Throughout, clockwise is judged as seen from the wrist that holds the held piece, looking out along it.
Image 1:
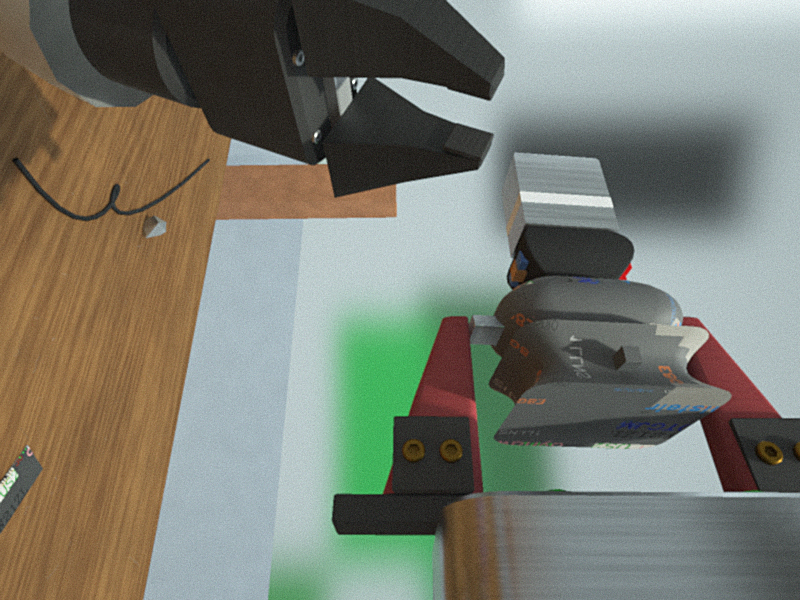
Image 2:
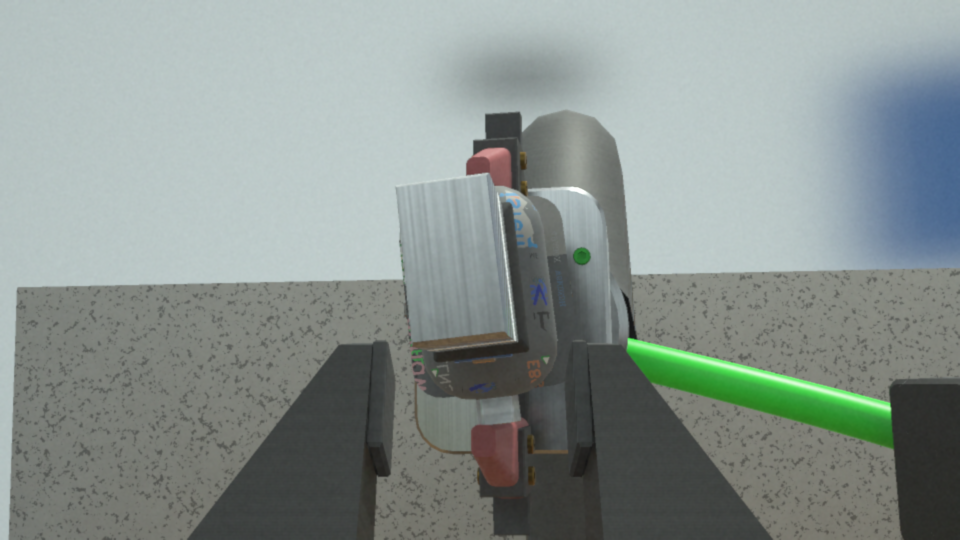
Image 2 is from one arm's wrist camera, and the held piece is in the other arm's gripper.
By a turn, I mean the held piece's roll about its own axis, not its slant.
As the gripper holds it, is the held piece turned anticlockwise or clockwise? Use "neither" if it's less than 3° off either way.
Clockwise

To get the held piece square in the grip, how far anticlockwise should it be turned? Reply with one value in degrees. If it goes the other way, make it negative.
5
